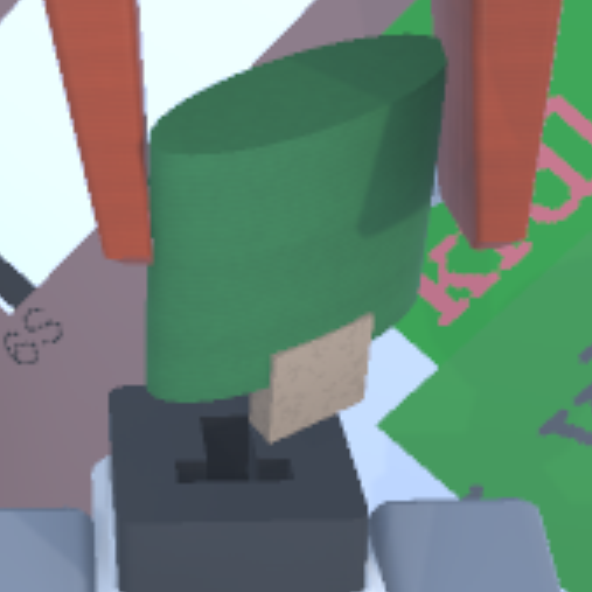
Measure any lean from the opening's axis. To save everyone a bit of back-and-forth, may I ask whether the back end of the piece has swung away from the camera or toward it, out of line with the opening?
Toward

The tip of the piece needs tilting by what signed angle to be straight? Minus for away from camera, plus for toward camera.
+13.4°

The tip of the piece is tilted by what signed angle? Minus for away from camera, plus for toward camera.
-13.4°

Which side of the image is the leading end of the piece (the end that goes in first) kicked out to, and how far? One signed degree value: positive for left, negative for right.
2.4°

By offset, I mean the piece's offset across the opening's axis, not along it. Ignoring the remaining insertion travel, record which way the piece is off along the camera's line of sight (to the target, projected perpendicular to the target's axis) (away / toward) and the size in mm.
Toward, 3.1 mm

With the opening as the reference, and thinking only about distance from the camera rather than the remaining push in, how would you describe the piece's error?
Closer to the camera than the target

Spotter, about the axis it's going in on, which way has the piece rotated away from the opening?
Counterclockwise

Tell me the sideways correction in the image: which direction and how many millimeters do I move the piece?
Left, 3.7 mm
